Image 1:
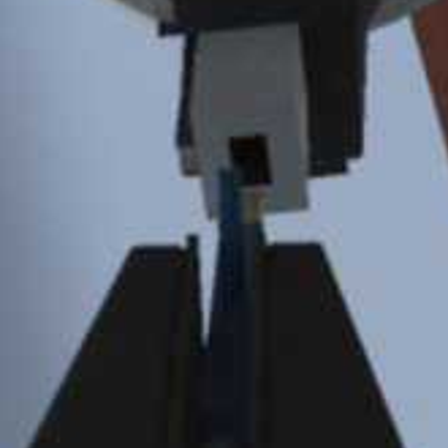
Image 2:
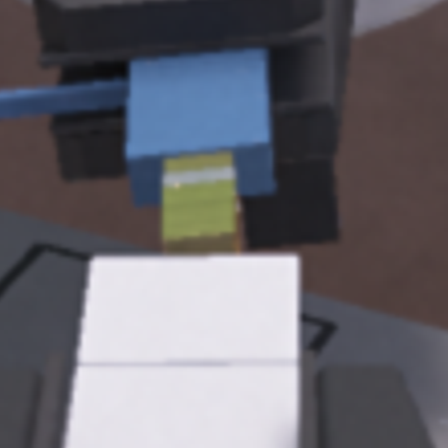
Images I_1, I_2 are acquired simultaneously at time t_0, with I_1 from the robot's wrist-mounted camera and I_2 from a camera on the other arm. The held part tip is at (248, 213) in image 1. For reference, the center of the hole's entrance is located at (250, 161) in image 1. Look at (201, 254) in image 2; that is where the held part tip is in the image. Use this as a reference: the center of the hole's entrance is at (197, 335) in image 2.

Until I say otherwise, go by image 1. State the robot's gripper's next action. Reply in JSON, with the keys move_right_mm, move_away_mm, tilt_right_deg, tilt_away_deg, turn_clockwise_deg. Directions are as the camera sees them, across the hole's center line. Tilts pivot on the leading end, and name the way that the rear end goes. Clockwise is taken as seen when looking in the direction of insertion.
{"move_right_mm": 0.0, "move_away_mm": 0.1, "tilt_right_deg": 1, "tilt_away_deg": 2, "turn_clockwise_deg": -5}
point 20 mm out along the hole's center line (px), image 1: (245, 279)
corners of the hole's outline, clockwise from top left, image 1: (229, 139), (264, 135), (271, 183), (236, 186)
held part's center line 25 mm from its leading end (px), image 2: (200, 69)
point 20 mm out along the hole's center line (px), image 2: (207, 172)
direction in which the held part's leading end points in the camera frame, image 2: [0.07, 0.45, -0.89]
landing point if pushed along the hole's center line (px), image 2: (196, 336)
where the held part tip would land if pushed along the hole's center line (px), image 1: (250, 160)

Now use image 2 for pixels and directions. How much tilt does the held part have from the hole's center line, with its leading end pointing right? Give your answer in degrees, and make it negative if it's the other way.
2

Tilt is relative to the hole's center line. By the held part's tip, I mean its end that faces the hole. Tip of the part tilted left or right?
Right
